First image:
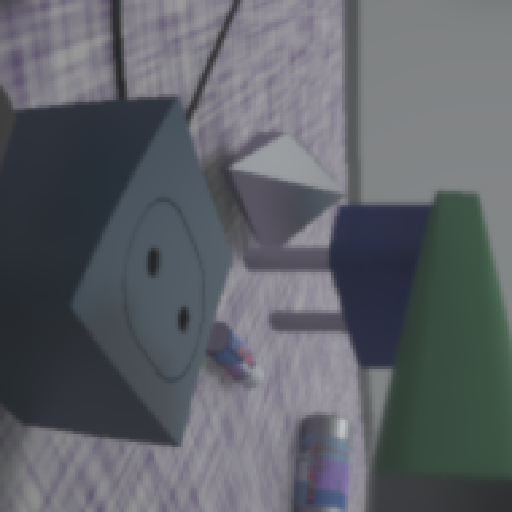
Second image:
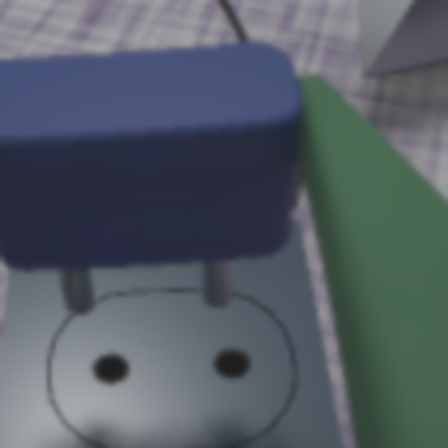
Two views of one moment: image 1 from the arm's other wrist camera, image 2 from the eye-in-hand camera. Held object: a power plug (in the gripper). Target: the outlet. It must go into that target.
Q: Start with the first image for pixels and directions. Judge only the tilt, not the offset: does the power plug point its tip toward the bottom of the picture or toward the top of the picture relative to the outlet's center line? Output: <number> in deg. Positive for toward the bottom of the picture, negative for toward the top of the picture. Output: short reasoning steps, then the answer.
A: Tip at (260, 292)
20 mm back along its center line: (362, 293)
If it were straight, that would be at (363, 296)
The difference has a component of 3.1 px toward the top of the picture
At about 5.45 px/mm, that's 3.1 / 5.45 = 0.6 mm
Its back end leans asin(0.6 / 20) = 2° that way, so its tip points toward the bottom of the picture
=> 2
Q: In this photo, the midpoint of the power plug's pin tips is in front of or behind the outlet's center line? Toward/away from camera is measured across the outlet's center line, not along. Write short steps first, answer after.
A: The first image: tip at (260, 292), outlet at (169, 292)
The second image: tip at (149, 302), outlet at (171, 366)
Let g be the gap along the axis, d the offset away from the first image's camera, and s the offset downward in the first image
s ≈ -0.8 mm
In the first image it looks 17.4 mm out along the axis: 0.9 g + 0.44 d = 17.4
In the second image it looks -3.3 mm across the axis (right is positive): 0.76 d + 0.65 s = -3.3
Solving: g = 21.1 mm, d = -3.7 mm
=> In front
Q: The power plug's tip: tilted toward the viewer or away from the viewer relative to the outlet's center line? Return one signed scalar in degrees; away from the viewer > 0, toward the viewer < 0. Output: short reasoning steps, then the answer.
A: If it were straight, the power plug would be seen about 72° from end-on
It's seen about 70° from end-on
Its back end leans 72 - 70 = 2° toward the viewer, so its tip points away from the viewer
=> 2
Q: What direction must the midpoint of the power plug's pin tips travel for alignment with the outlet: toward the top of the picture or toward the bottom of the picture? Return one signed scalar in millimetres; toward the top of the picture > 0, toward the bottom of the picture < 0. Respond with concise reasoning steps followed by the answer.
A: Tip at (260, 292), outlet at (169, 292)
Gap along the axis ≈ 21.3 mm
Pushed straight in, it lands at (161, 288)
Its miss has a component of 3.8 px toward the top of the picture
Scale that way ≈ 5.01 px/mm
Offset = 3.8 / 5.01 = 0.8 mm
=> -0.8
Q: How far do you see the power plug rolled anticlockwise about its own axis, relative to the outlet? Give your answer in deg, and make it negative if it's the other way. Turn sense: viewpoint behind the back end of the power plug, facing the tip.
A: 0
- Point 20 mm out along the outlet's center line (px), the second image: (173, 297)
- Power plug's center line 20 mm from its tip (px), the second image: (140, 212)
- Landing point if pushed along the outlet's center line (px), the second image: (149, 376)
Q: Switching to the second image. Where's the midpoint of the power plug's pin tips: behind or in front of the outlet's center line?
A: In front
